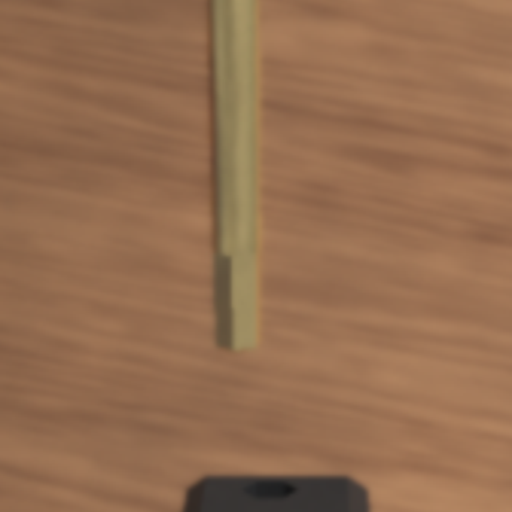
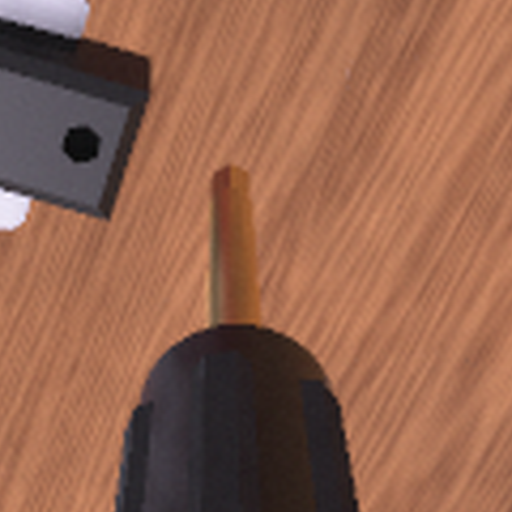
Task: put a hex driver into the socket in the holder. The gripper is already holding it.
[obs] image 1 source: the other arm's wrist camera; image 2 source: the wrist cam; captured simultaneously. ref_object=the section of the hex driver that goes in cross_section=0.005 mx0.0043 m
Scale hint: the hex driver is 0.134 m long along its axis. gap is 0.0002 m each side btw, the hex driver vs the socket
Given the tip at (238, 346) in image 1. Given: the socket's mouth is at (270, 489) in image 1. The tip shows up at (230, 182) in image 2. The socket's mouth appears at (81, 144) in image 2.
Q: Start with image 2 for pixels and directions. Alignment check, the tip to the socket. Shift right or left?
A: left
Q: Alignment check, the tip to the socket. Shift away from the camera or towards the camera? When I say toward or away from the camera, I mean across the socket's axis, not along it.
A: towards
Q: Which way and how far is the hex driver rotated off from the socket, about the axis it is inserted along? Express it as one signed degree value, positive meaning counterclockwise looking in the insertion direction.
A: +20°
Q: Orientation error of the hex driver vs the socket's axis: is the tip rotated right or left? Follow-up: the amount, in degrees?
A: right, 2°
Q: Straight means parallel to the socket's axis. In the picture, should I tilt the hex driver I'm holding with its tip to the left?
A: Yes
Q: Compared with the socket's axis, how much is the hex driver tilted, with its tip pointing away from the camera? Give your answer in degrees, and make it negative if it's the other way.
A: 1
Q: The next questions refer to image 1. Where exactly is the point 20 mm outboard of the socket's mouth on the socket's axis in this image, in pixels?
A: (268, 280)
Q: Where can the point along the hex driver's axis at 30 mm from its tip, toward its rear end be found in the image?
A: (233, 42)
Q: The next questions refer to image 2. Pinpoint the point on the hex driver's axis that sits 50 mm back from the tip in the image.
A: (235, 351)
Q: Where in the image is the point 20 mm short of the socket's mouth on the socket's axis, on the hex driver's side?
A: (72, 193)
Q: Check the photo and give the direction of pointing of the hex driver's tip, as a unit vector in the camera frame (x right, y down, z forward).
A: [-0.04, -0.37, 0.93]
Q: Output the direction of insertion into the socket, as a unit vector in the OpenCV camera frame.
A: [-0.08, -0.38, 0.92]
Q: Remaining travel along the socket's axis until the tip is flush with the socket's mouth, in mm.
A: 9 mm
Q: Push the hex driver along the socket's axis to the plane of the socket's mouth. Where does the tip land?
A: (227, 160)
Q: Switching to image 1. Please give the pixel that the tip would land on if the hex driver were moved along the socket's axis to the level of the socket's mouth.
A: (239, 432)
